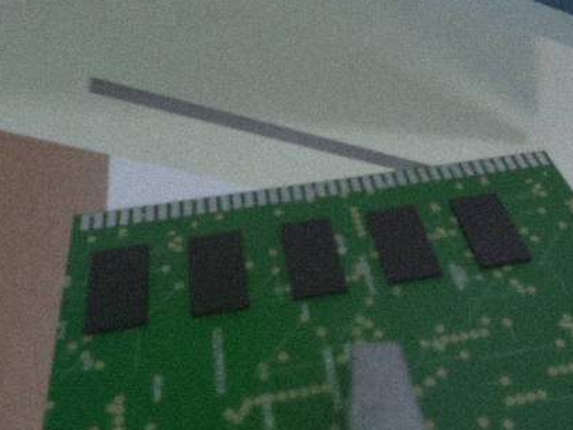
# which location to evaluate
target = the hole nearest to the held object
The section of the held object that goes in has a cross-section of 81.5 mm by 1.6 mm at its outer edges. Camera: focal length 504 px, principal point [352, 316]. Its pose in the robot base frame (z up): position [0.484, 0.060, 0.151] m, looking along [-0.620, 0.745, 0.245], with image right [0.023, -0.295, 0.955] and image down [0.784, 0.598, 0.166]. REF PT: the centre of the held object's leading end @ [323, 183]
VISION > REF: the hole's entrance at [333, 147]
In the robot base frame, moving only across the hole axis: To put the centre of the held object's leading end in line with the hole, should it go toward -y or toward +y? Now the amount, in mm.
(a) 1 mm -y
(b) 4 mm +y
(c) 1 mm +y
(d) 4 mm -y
a
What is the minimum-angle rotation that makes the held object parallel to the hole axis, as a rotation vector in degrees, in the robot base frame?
[0, 11, 0]
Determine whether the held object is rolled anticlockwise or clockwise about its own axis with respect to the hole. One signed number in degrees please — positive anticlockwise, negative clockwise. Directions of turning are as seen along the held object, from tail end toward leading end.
17
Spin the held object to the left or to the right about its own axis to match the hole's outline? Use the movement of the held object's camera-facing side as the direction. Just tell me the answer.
right
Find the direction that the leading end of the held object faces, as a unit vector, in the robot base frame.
[-0.98, 0.01, -0.19]
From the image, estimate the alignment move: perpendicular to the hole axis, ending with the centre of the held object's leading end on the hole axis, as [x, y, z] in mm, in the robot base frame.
[0.0, -1.4, 1.4]
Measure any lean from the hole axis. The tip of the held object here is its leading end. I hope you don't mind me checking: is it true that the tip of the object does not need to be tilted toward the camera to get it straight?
Yes
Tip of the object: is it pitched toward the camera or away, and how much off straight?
Toward, 3°
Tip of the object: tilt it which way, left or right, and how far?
11° to the right
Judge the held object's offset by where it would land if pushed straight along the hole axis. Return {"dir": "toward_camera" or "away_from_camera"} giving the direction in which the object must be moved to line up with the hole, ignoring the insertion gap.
{"dir": "toward_camera"}
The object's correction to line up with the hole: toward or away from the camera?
Toward
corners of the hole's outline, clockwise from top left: [91, 76], [531, 191], [523, 202], [92, 93]
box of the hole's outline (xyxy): [91, 76, 531, 202]
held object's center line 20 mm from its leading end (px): [346, 270]
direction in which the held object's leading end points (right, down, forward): [-0.21, -0.80, 0.56]
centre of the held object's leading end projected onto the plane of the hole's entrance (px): [323, 151]
